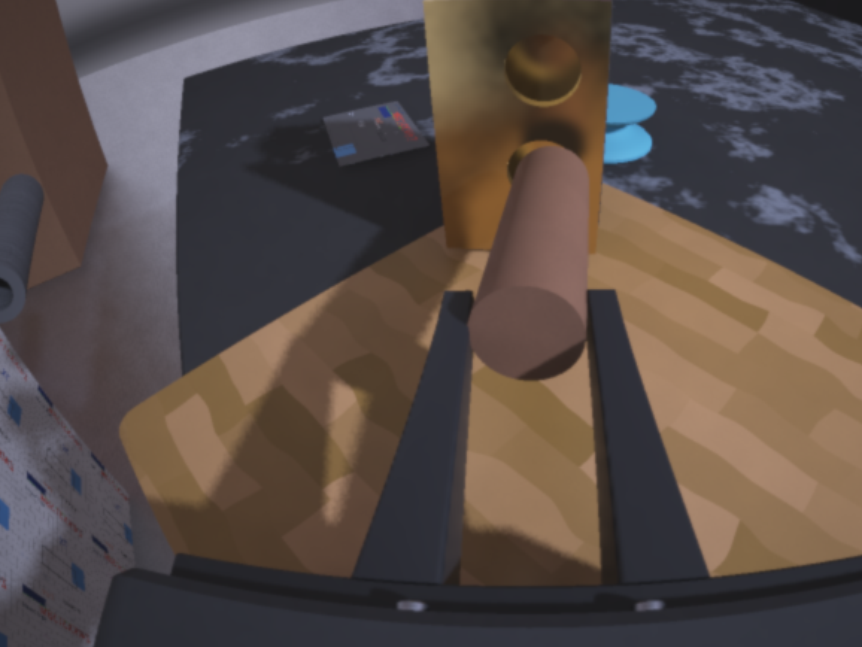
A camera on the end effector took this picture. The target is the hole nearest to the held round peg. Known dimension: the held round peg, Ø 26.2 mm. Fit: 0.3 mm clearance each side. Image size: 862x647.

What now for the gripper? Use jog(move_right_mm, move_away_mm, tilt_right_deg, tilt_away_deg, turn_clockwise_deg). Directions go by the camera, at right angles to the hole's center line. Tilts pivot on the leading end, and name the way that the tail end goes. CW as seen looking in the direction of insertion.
jog(-3.9, 4.9, 2, 7, 0)
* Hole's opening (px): [542, 172]
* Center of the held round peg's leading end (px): [551, 180]
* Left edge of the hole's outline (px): [506, 169]
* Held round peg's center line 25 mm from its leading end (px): [547, 210]
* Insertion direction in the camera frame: [0.11, -0.66, 0.74]
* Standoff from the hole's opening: 14.8 mm
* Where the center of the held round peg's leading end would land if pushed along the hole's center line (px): [553, 162]
